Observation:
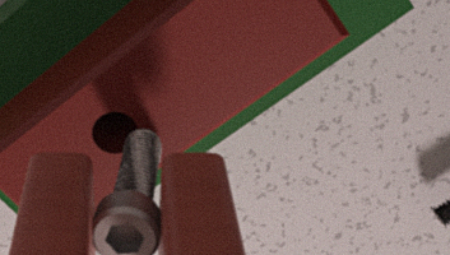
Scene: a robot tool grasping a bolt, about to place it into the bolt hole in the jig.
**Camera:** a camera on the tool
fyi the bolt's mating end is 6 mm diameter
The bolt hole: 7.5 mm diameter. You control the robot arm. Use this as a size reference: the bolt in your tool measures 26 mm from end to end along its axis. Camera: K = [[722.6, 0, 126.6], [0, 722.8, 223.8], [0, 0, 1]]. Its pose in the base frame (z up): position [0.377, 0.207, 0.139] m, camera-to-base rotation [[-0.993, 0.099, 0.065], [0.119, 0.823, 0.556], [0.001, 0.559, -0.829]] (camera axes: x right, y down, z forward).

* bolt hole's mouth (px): (115, 133)
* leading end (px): (143, 144)
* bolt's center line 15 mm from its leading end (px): (133, 194)
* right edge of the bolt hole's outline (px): (138, 133)
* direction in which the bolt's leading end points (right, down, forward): [0.11, -0.56, 0.82]
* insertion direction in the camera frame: [0.00, -0.56, 0.83]
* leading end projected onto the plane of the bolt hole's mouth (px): (143, 143)

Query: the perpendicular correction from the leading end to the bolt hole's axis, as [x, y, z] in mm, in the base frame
[4.3, -2.4, 0.0]

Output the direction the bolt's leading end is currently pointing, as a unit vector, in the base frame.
[-0.11, 0.01, -0.99]

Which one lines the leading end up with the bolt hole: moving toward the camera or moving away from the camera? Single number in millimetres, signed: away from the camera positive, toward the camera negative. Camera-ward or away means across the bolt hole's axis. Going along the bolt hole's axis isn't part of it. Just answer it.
-1.9

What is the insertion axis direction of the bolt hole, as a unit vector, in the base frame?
[0.00, 0.00, -1.00]

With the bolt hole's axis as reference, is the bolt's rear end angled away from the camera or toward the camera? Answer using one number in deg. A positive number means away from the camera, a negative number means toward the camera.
0

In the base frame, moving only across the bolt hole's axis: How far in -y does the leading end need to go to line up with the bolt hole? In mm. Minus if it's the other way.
+2.4

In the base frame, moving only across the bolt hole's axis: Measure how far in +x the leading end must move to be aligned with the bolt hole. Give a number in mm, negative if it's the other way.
+4.3

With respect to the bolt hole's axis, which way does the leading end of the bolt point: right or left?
right

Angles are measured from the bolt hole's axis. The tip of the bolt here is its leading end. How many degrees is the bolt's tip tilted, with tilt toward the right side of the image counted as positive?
7°
